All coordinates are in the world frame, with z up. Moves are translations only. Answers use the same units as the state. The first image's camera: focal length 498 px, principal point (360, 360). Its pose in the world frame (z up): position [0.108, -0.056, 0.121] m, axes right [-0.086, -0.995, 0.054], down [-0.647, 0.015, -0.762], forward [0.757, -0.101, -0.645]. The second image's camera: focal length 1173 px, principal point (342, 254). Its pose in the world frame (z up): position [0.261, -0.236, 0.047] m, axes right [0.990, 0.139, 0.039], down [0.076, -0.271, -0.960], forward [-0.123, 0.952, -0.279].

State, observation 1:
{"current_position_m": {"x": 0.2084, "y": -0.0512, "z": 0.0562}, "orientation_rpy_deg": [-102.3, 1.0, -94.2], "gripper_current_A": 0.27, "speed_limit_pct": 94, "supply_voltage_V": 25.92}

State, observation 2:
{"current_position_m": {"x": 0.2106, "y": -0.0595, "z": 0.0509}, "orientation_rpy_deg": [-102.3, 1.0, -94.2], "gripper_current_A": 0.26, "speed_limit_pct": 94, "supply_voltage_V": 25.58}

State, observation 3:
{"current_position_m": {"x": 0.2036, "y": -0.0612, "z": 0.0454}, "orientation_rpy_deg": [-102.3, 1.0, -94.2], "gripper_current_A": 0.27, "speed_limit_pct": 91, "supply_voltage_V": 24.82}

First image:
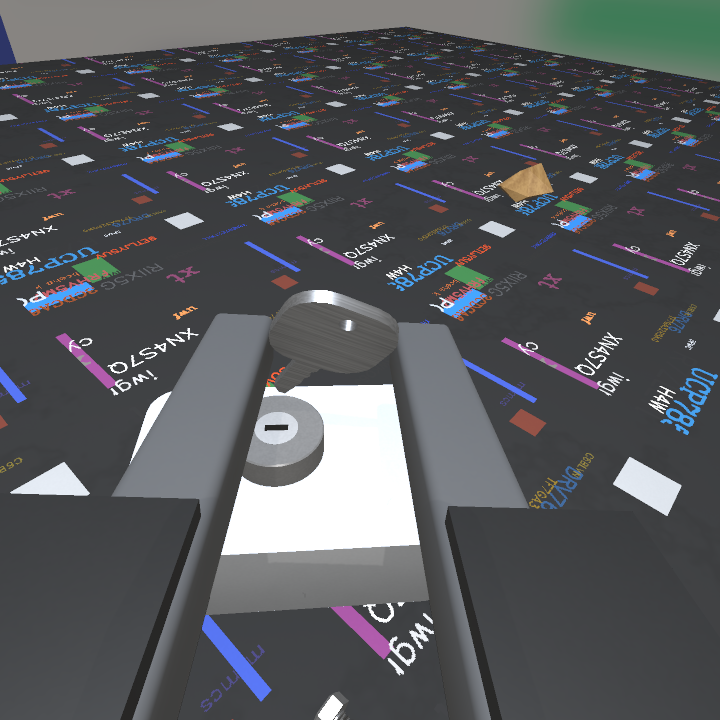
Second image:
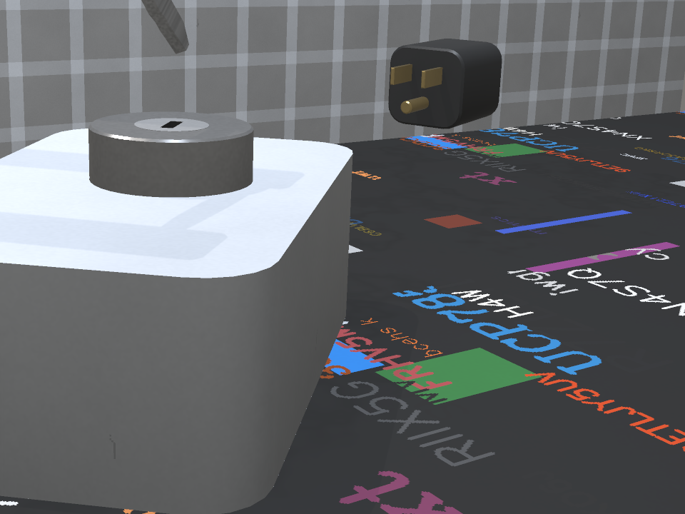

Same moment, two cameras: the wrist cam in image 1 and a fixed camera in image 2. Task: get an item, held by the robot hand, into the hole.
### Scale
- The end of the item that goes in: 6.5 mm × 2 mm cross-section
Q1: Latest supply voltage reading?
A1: 24.82 V
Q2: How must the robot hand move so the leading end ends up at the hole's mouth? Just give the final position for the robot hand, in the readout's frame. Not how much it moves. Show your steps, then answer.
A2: Now at {"x": 0.2036, "y": -0.0612, "z": 0.0454}
Move by {"x": -0.0024, "y": 0.0022, "z": -0.0130}
x: 0.2036 - 0.0024 = 0.2012
y: -0.0612 + 0.0022 = -0.0590
z: 0.0454 - 0.0130 = 0.0324
So: {"x": 0.2012, "y": -0.0590, "z": 0.0324}
